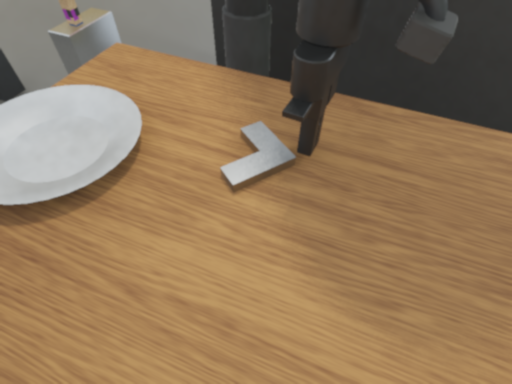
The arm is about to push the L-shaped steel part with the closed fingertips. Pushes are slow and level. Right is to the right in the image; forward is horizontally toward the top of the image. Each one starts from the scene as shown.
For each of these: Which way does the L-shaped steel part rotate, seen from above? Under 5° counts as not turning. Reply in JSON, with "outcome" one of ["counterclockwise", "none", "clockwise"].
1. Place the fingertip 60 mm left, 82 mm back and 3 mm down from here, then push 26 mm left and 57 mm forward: {"outcome": "clockwise"}
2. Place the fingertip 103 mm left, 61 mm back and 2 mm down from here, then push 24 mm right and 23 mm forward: {"outcome": "none"}
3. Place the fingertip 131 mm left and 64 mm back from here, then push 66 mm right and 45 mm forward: {"outcome": "none"}
